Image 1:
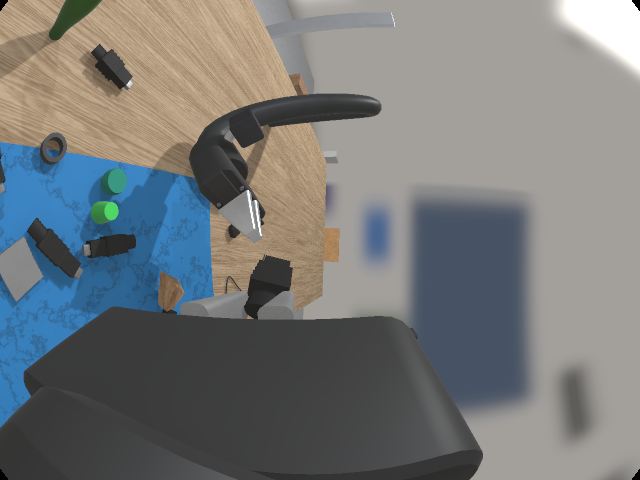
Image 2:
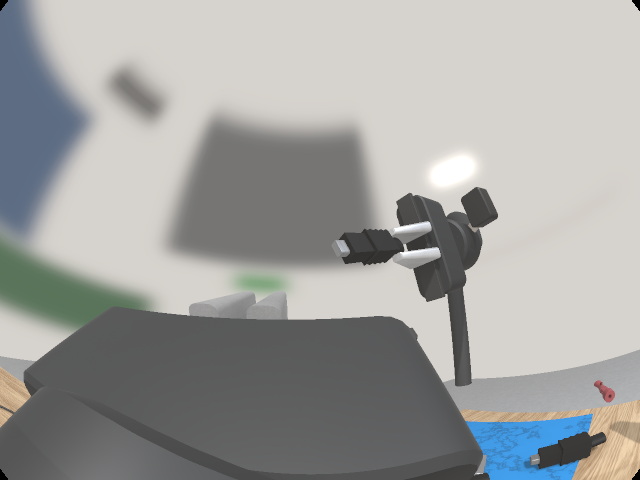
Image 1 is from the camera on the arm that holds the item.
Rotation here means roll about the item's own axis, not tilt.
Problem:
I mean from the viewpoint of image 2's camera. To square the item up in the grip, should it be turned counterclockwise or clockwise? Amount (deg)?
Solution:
17° clockwise
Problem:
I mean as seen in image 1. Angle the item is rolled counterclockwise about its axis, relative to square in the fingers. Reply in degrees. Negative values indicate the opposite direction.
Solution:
-17
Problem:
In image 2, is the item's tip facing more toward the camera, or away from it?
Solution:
toward
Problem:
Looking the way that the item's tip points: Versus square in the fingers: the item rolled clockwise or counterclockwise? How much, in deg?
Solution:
17° clockwise
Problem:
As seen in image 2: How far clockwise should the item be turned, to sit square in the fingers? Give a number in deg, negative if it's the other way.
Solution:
17
